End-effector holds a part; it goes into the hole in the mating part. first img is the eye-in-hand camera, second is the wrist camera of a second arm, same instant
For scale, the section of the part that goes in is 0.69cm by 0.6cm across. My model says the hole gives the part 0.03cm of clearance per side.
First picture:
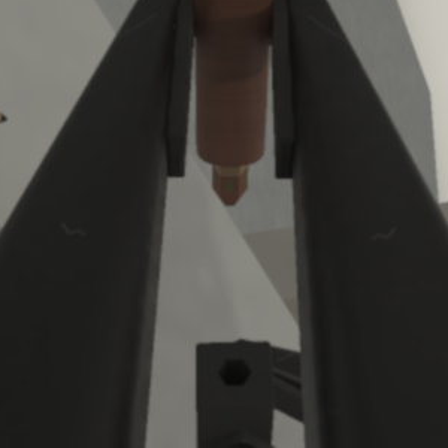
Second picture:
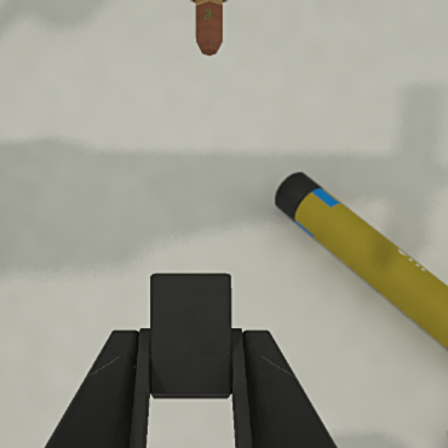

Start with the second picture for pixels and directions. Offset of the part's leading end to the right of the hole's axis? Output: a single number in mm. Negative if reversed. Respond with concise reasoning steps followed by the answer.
Tip at (209, 52), hole at (190, 282)
Gap along the axis ≈ 51.7 mm
Pushed straight in, it lands at (210, 283)
Its miss has a component of 19.2 px to the right
Scale that way ≈ 4.75 px/mm
Offset = 19.2 / 4.75 = 4.0 mm
So: +4.0
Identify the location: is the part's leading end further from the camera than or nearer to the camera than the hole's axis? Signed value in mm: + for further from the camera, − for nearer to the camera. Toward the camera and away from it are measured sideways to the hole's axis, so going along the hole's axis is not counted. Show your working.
The second picture: tip at (209, 52), hole at (190, 282)
The first picture: tip at (229, 200), hole at (234, 372)
Let g be the gap along the axis, d the offset away from the second picture's camera, and s the offset to the right in the second picture
s ≈ 4.0 mm
In the second picture it looks 50.2 mm out along the axis: 0.98 g - 0.21 d = 50.2
In the first picture it looks -1.8 mm across the axis (right is positive): -1.0 d - 0.05 s = -1.8
Solving: g = 51.6 mm, d = 1.6 mm
So: +1.6
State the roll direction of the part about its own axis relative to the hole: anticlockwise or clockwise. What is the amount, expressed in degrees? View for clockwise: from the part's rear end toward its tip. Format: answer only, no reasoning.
Clockwise, 3°
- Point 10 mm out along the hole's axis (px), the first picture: (235, 345)
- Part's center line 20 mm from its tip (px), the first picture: (230, 124)
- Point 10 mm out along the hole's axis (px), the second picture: (190, 235)
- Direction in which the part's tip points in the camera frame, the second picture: [0.00, 0.99, -0.11]
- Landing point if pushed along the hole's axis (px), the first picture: (226, 356)
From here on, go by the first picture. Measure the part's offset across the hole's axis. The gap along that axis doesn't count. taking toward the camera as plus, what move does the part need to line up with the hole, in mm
+4.0 mm
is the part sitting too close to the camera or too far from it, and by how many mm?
too far from the camera, 4.0 mm
